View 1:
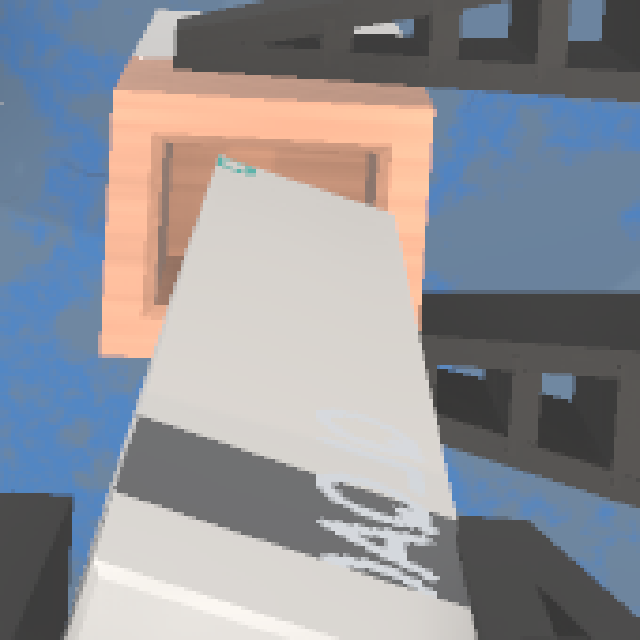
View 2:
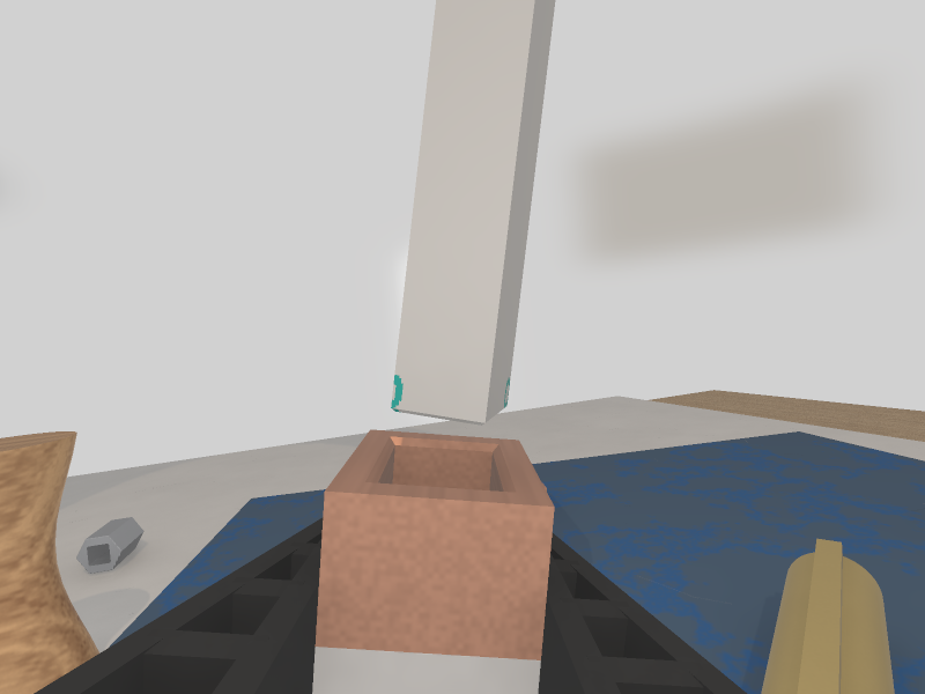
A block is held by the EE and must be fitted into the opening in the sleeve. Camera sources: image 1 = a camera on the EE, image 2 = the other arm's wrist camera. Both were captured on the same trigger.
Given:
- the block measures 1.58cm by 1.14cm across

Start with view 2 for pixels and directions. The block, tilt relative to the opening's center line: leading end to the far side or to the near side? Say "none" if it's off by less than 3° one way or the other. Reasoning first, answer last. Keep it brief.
If it were straight, the block would be seen about 79° from end-on
It's seen about 81° from end-on
Its rear end leans 81 - 79 = 2° to the far side, so its leading end points to the near side
Answer: none
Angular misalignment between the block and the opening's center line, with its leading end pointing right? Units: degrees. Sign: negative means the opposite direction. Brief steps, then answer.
Leading end at (454, 409)
50 mm back along its center line: (499, 19)
If it were straight, that would be at (484, 12)
The difference has a component of 15.7 px right
At about 7.97 px/mm, that's 15.7 / 7.97 = 2.0 mm
Its rear end leans asin(2.0 / 50) = 2° that way, so its leading end points left
Answer: -2
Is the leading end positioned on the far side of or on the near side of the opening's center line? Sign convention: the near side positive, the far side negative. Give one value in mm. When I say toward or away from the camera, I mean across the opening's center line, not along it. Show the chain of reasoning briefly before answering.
View 2: leading end at (454, 409), opening at (443, 460)
View 1: leading end at (285, 246), opening at (266, 232)
Let g be the gap along the axis, d the offset away from view 2's camera, and s the offset to the right in view 2
s ≈ 1.0 mm
In view 2 it looks 6.4 mm out along the axis: 0.96 g + 0.28 d = 6.4
In view 1 it looks 1.7 mm across the axis (right is positive): -1.0 d + 0.02 s = 1.7
Solving: g = 7.2 mm, d = -1.7 mm
Answer: 1.7
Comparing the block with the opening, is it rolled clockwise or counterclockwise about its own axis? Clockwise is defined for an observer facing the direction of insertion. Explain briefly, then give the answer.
Across its leading end, its midline runs from (413, 403) to (497, 416)
Matched to the opening, that would run from (410, 405) to (497, 414)
So it's rolled about 15° clockwise
Answer: Clockwise
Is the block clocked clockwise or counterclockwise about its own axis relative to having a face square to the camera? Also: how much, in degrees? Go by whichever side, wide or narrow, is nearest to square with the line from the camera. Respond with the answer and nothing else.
Clockwise, 14°
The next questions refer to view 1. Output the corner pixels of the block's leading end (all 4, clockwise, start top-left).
(219, 154), (394, 213), (351, 337), (176, 278)
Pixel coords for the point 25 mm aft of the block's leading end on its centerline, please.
(278, 335)
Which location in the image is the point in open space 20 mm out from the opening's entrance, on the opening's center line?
(263, 305)
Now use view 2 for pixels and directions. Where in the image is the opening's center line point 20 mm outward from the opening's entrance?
(454, 311)
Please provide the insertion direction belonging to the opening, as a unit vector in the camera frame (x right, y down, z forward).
[-0.08, 1.00, 0.06]
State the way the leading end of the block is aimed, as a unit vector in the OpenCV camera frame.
[-0.11, 0.99, 0.04]
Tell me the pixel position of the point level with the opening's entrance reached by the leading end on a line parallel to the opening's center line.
(450, 464)
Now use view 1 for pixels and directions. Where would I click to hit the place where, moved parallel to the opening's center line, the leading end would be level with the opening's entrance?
(285, 222)
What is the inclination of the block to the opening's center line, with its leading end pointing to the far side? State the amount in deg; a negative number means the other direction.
2
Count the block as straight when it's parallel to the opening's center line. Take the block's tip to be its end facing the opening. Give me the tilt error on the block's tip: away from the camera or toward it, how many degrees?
Away from the camera, 2°
